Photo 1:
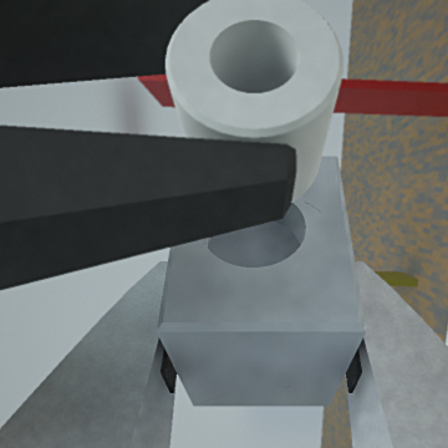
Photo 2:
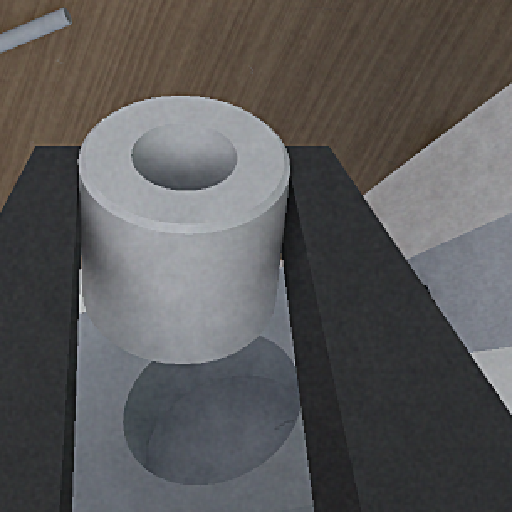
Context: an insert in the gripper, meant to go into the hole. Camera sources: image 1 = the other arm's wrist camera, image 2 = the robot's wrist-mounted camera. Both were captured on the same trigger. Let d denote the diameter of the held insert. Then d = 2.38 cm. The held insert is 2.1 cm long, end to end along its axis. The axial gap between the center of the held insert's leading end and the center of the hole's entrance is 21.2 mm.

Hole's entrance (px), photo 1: [253, 225]
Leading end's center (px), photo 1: [256, 153]
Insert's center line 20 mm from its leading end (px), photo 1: [254, 63]
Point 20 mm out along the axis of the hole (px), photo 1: [251, 152]
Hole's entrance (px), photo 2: [210, 403]
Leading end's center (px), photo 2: [178, 288]
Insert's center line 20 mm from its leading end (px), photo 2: [183, 164]
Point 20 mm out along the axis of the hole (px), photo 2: [166, 304]
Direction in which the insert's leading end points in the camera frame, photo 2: [0.00, 0.80, 0.60]
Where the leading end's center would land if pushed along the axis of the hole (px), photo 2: [224, 394]
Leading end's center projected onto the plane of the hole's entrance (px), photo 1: [257, 231]
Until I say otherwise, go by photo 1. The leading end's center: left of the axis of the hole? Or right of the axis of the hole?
Right
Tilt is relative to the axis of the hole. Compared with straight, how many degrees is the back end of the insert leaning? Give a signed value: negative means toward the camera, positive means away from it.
-18°
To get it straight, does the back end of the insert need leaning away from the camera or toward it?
Away from the camera
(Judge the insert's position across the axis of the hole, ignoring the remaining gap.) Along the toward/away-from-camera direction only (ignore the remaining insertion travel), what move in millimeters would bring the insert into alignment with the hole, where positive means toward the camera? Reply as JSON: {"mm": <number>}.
{"mm": -1.9}
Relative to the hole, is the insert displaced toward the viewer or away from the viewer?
Toward the viewer
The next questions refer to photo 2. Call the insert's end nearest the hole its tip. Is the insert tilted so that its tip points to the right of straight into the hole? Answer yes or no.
no
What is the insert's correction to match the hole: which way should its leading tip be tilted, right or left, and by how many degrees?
Right, 18 degrees
